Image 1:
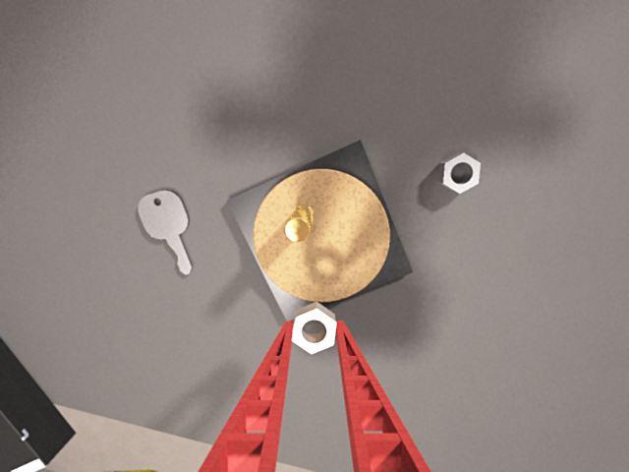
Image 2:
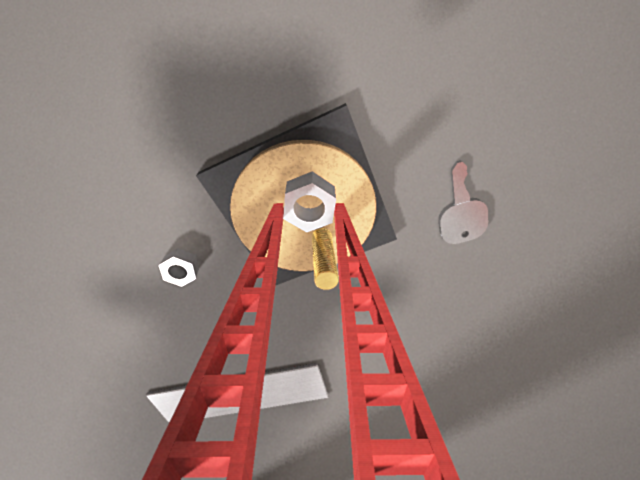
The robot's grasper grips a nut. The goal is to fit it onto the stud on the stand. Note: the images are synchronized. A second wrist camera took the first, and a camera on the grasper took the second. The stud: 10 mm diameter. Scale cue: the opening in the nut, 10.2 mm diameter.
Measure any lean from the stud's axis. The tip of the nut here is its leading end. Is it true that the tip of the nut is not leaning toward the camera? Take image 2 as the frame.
No

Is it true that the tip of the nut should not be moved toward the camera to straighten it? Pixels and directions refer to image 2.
Yes

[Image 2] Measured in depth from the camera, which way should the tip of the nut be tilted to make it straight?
Away from the camera

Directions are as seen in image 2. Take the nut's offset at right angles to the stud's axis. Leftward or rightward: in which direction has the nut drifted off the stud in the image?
Leftward

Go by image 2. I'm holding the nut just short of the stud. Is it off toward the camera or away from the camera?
It's off toward the camera.

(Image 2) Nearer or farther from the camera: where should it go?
farther

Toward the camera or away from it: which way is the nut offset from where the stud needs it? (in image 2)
Toward
